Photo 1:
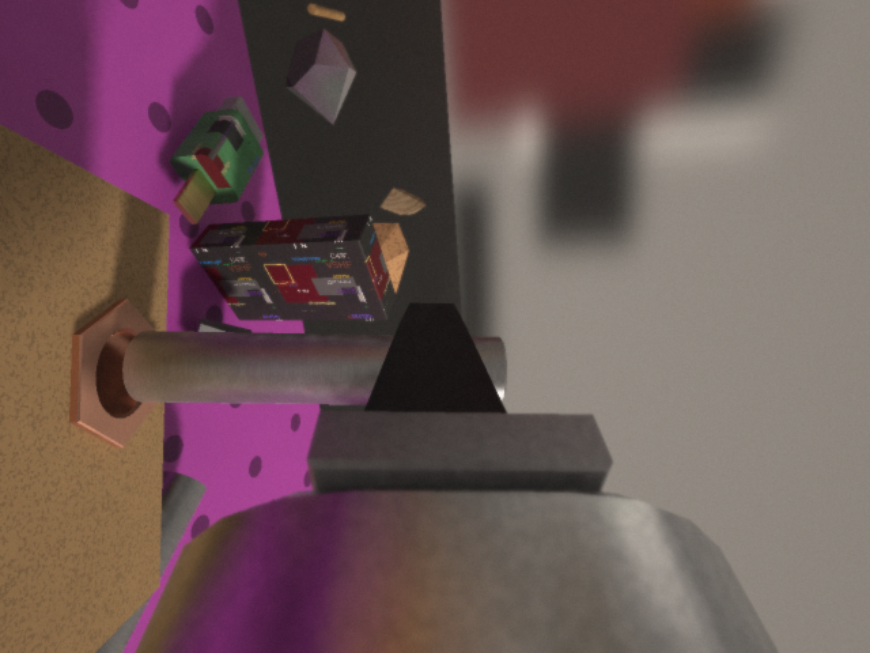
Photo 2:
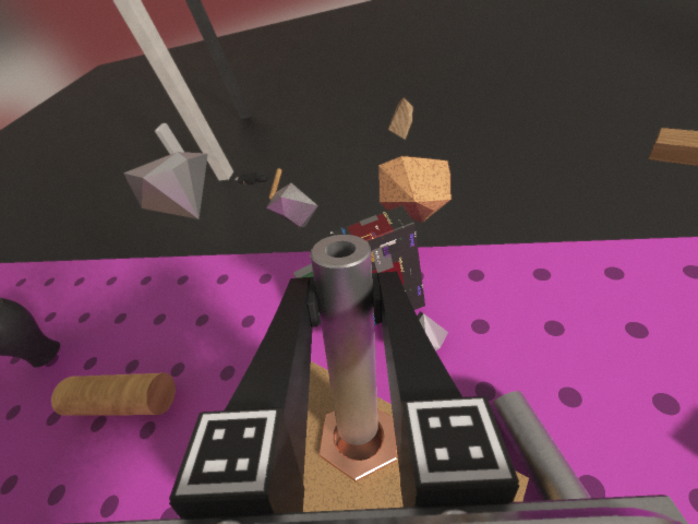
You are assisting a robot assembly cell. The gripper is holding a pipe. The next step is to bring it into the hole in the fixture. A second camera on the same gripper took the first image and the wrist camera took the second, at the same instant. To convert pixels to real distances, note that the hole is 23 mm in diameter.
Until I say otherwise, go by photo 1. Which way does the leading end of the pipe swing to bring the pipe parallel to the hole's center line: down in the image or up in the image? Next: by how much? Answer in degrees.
0.6 degrees down

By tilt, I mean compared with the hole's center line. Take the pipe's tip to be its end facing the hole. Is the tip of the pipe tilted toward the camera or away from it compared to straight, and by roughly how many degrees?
Away from the camera, 2.1°

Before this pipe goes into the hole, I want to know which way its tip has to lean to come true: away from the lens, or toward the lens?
Toward the lens

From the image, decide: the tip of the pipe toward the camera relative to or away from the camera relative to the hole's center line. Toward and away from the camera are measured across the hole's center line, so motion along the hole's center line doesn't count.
Away

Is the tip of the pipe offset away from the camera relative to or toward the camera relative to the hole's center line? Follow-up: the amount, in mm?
2 mm away
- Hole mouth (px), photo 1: (126, 372)
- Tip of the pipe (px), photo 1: (145, 366)
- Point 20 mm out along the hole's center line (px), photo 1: (201, 373)
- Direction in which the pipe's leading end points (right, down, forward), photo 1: [-1.00, -0.02, -0.03]
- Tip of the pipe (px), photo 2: (357, 424)
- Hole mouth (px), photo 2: (358, 434)
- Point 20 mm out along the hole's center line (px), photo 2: (356, 408)
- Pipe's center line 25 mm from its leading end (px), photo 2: (354, 392)
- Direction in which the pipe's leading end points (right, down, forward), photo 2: [0.07, 0.82, 0.56]
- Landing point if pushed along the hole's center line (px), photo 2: (357, 429)
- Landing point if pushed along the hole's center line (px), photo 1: (130, 366)

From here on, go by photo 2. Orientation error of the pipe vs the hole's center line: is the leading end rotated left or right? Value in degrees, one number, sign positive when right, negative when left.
1.0
